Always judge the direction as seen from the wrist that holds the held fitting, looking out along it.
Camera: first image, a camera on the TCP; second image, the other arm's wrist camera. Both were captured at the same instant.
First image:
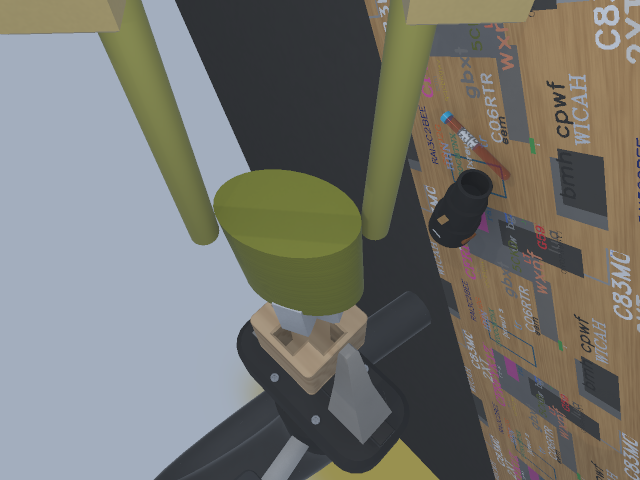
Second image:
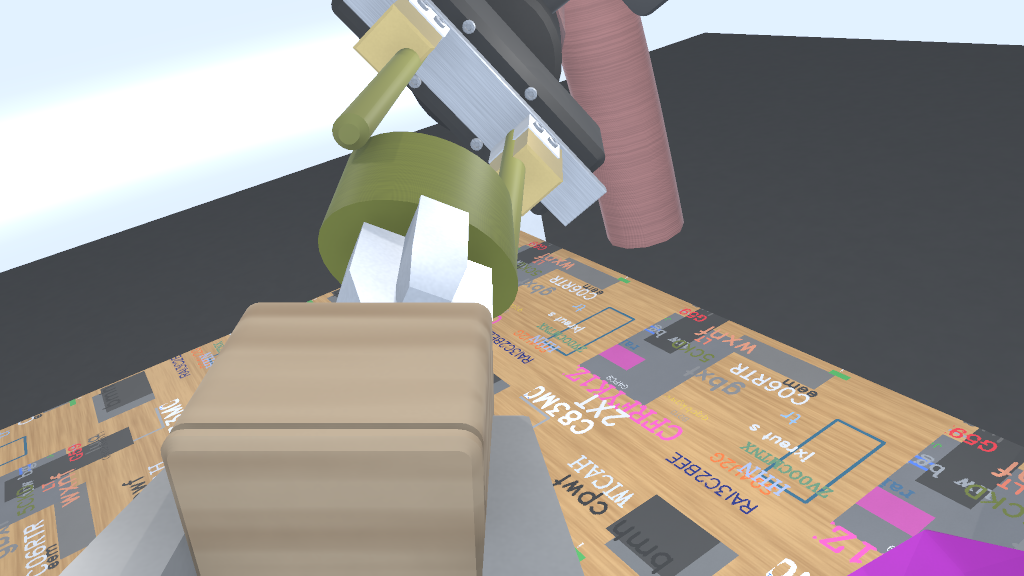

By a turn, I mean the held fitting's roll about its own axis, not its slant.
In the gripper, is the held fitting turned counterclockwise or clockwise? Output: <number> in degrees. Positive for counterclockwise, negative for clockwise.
-23
